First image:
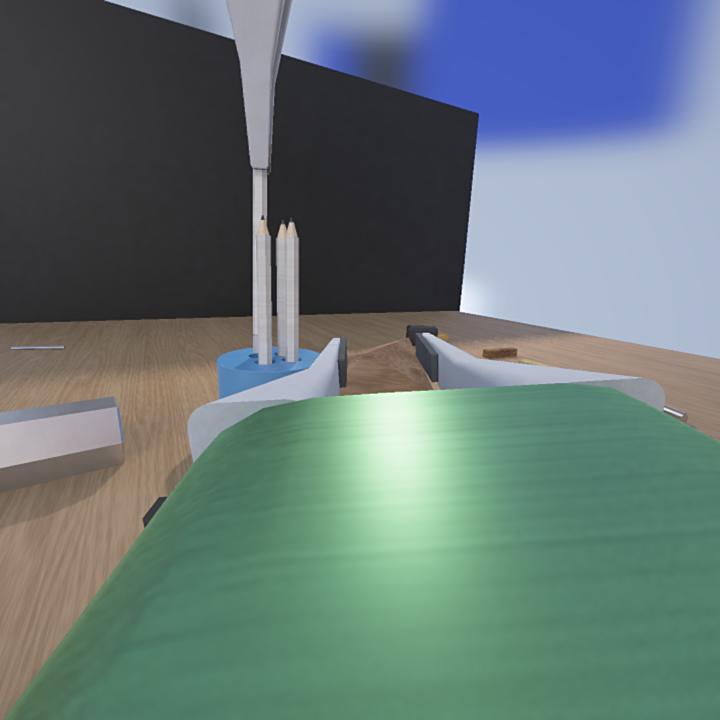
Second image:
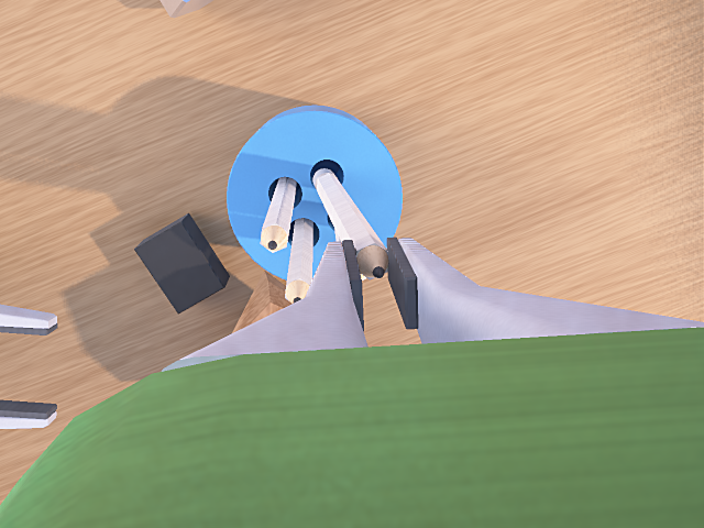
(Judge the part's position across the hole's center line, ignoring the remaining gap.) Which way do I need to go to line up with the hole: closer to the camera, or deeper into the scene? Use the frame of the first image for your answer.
Deeper into the scene.

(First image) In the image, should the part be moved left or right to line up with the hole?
Left

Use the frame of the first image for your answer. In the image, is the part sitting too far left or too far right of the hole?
Right

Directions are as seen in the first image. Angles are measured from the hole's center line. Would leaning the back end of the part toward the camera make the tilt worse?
No

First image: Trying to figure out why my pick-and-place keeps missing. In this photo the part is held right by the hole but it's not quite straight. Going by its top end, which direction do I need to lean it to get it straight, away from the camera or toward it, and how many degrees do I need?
Toward the camera, 4°
